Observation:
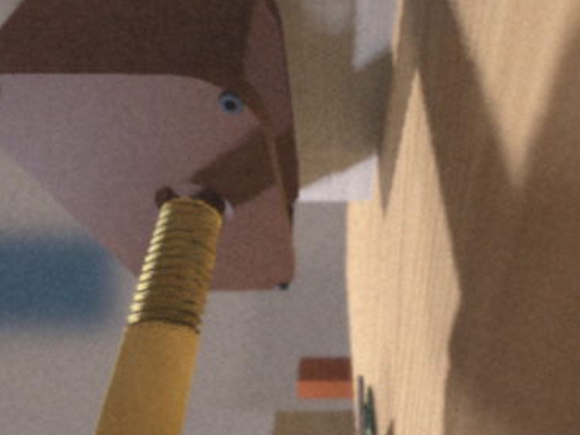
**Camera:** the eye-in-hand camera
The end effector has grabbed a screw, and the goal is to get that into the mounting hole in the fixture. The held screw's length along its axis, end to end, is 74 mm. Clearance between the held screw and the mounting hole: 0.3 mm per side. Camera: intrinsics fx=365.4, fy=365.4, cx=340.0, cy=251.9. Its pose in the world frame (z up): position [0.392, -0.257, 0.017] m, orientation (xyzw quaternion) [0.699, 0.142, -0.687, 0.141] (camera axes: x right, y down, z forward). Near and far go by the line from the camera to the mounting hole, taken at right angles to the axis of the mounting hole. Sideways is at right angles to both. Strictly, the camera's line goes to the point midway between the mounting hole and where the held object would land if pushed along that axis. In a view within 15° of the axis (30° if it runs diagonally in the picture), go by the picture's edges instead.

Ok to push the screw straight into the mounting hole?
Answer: Yes. It's lined up and straight, so guide it straight in.
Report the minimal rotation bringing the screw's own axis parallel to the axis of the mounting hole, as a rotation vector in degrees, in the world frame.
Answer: [0, 0, 0]
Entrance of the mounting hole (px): (194,207)
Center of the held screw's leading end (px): (192,214)
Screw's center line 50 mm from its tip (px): (144,412)
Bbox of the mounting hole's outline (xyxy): [162, 188, 225, 224]
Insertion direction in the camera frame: [-0.01, -0.86, 0.51]
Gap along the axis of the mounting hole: 2.7 mm
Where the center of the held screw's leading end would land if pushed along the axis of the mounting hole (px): (194,207)
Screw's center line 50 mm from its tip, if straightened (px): (144,412)
